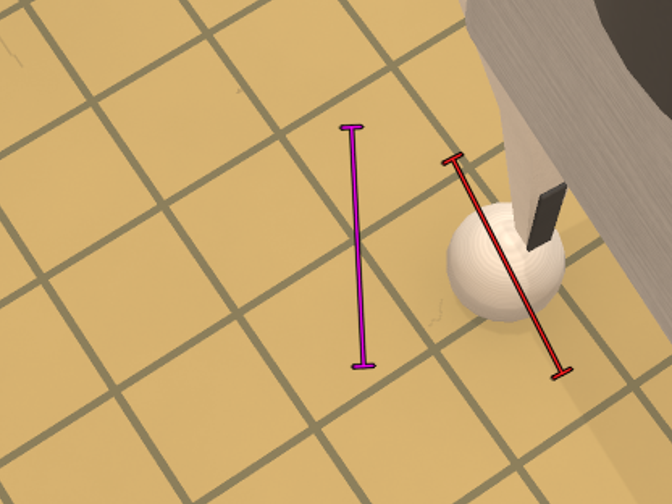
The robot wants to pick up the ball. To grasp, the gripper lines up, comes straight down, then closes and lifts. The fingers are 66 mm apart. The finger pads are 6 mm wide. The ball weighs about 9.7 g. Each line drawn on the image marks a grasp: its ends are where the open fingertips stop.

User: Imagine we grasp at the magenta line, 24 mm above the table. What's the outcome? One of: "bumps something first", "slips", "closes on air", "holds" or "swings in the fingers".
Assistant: closes on air
